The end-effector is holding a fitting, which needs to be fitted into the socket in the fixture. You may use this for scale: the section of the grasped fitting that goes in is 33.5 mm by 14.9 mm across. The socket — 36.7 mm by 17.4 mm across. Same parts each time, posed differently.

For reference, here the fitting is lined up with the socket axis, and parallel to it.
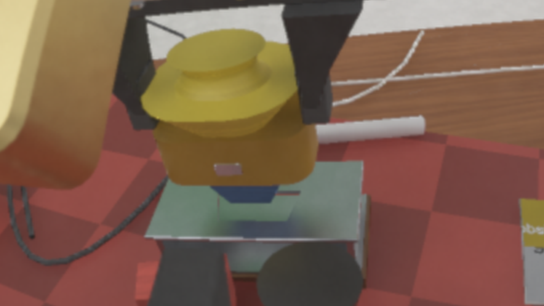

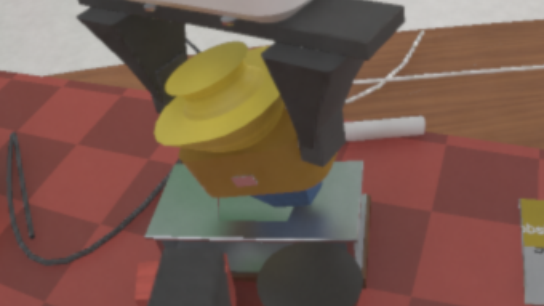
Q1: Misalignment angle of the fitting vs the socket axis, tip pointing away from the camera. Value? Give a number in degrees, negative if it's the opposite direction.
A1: -4
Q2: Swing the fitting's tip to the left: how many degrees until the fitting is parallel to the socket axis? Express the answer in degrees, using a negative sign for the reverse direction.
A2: 19
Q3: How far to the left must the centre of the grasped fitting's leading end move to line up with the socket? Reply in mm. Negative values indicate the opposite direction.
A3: 17.1
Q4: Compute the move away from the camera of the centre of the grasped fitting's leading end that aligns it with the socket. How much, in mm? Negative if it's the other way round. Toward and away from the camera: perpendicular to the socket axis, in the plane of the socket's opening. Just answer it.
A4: 4.6
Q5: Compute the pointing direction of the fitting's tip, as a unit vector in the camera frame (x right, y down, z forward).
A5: [0.44, 0.72, 0.54]

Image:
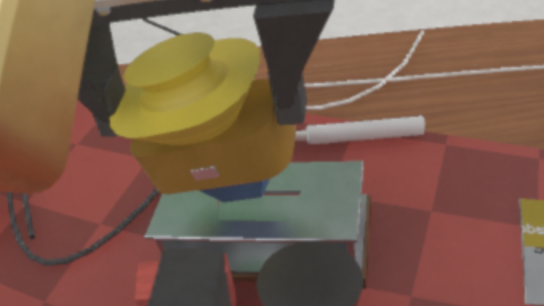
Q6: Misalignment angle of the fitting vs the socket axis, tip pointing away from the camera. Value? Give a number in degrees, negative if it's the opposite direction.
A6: 0
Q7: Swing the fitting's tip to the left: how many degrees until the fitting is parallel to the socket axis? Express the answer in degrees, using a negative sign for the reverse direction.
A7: 11
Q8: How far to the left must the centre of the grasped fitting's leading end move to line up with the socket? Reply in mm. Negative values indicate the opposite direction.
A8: -2.8
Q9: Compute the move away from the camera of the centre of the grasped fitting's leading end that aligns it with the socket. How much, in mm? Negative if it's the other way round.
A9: -1.2
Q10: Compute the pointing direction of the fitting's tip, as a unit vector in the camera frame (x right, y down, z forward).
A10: [0.31, 0.72, 0.62]

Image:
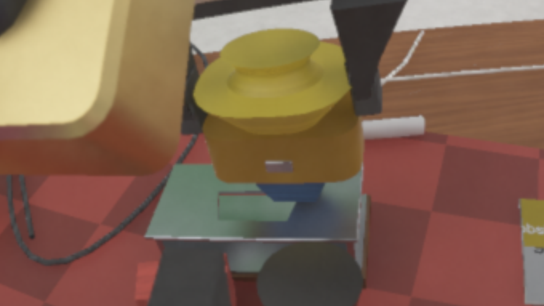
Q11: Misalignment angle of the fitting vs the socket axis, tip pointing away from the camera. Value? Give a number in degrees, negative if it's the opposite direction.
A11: -1
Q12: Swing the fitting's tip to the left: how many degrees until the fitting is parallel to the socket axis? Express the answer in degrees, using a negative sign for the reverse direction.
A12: -1
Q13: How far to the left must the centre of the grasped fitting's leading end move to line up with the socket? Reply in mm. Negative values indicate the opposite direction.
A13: 17.7
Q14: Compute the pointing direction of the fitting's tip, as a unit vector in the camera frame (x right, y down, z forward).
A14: [0.12, 0.81, 0.58]

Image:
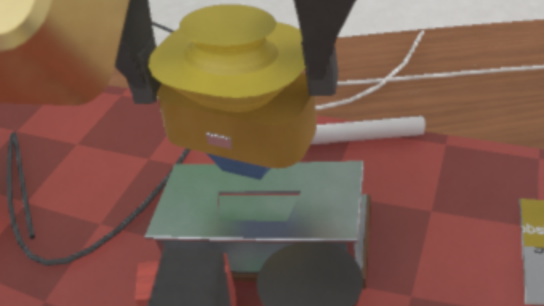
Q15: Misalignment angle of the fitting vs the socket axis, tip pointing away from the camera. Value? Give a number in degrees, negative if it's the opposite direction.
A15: 4
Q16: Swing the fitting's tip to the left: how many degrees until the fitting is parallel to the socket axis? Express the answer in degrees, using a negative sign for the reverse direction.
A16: -5
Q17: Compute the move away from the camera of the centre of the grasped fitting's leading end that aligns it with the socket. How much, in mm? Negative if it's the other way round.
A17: -11.1
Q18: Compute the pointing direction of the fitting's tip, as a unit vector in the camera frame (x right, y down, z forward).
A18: [0.02, 0.77, 0.64]

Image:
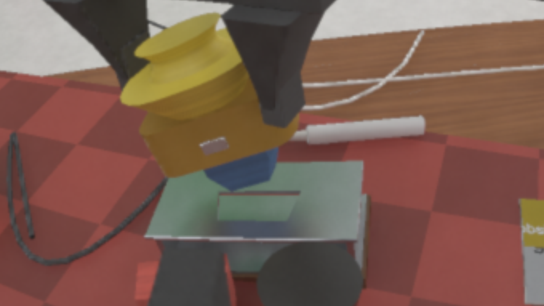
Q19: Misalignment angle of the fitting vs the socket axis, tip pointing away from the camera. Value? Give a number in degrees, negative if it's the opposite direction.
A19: -9
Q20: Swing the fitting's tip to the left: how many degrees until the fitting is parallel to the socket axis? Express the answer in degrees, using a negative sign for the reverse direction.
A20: 11
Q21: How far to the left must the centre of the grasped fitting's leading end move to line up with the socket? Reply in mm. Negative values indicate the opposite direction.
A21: 1.2
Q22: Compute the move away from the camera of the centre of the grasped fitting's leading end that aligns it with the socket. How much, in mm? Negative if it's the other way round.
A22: -5.6
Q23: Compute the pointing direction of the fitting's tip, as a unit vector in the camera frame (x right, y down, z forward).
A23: [0.35, 0.81, 0.48]

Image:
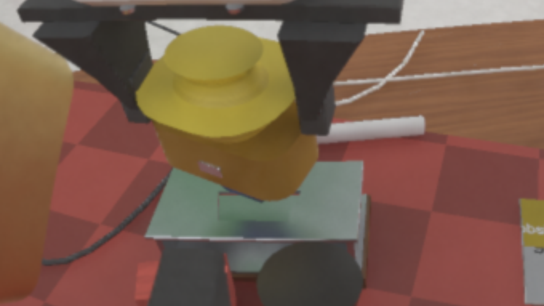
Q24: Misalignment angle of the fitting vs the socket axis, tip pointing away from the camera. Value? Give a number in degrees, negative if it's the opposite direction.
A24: 7
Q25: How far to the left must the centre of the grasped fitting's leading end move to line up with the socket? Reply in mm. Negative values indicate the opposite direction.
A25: -0.4
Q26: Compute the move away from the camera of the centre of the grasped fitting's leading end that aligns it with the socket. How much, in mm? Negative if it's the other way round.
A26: 1.0
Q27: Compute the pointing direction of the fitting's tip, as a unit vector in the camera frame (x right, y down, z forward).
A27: [0.10, 0.72, 0.69]

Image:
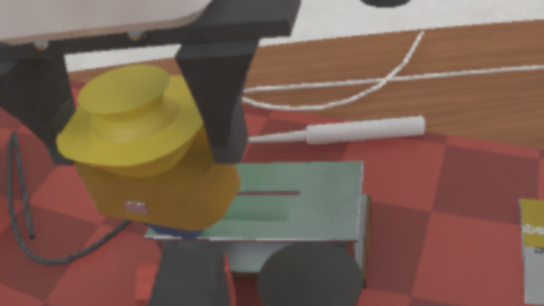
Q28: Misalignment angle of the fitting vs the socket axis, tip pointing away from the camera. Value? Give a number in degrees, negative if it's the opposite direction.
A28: -1
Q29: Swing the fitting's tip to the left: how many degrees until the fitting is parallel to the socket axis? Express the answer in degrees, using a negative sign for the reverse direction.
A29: 2
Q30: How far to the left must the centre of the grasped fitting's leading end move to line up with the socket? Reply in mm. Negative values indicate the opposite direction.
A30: -32.0
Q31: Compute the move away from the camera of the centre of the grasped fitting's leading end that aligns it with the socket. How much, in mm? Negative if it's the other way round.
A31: 3.2
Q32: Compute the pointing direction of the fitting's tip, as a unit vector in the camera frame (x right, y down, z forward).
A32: [0.16, 0.79, 0.59]
